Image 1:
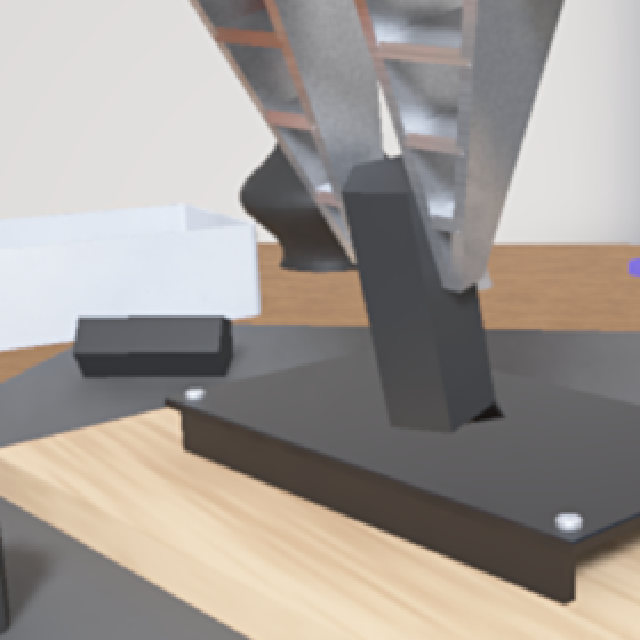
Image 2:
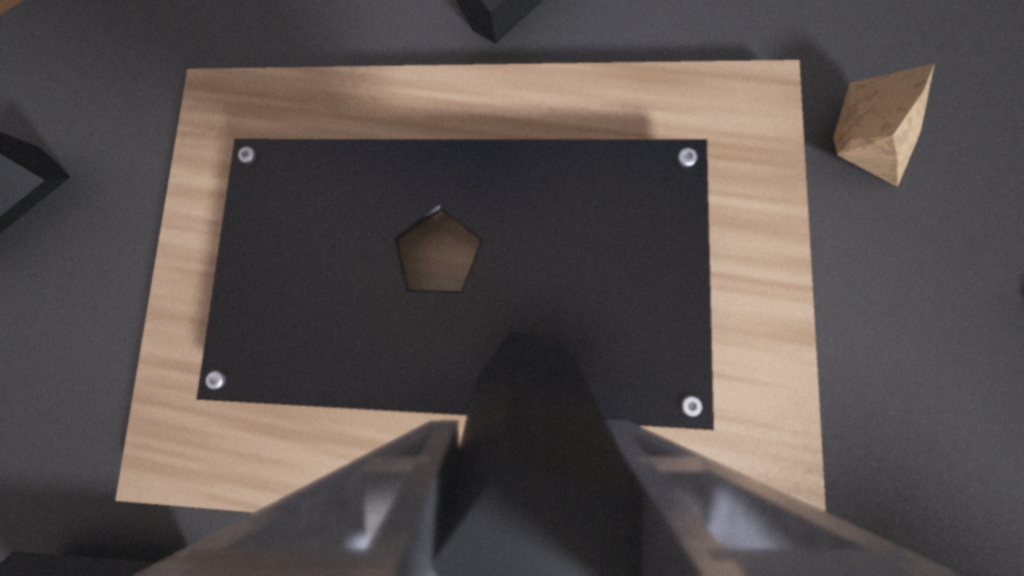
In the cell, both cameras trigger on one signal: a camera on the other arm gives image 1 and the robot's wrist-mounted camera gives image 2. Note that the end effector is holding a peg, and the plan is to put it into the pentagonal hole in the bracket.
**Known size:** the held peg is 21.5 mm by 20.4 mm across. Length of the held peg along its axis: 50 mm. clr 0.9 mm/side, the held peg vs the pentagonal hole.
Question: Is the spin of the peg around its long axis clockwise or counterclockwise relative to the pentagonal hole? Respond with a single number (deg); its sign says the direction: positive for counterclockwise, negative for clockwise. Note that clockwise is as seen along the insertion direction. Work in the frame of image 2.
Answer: 21
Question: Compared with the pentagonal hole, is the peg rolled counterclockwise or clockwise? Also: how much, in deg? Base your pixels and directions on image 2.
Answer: counterclockwise, 21°
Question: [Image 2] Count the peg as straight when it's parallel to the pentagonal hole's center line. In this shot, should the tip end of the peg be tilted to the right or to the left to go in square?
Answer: It should be tilted to the right.
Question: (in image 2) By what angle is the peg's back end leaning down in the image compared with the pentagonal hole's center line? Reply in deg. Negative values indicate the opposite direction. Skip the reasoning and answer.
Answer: 16
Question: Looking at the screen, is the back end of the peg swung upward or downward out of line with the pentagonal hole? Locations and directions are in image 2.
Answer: downward
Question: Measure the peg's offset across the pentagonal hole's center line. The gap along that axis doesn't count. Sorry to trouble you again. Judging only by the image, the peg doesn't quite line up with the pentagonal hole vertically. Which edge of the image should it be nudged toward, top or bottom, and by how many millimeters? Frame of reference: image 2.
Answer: Top, 31.2 mm
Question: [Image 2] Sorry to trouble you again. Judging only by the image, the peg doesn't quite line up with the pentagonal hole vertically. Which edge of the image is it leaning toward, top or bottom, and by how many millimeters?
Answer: Bottom, 31.2 mm
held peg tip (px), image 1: [439, 405]
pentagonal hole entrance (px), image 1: [458, 410]
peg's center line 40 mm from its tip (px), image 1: [405, 221]
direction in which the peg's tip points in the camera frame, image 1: [0.17, 0.87, 0.46]
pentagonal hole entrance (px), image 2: [435, 252]
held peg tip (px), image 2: [527, 377]
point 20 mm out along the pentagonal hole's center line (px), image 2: [411, 231]
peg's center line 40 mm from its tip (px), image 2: [540, 498]
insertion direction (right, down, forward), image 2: [0.08, 0.14, 0.99]
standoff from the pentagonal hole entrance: 13.0 mm
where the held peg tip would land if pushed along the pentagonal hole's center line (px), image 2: [530, 373]
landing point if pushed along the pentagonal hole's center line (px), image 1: [441, 467]
